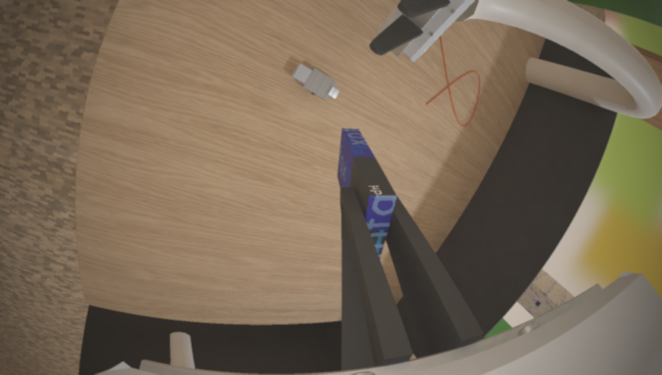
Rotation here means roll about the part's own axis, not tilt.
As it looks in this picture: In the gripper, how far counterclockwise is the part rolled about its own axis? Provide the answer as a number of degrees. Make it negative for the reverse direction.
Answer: -5.3
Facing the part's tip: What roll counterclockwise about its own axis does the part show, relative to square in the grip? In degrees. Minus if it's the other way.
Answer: +5.3
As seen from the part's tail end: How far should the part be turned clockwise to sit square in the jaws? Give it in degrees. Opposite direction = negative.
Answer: -5.3
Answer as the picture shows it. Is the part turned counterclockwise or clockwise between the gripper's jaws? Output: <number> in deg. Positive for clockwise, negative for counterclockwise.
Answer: +5.3
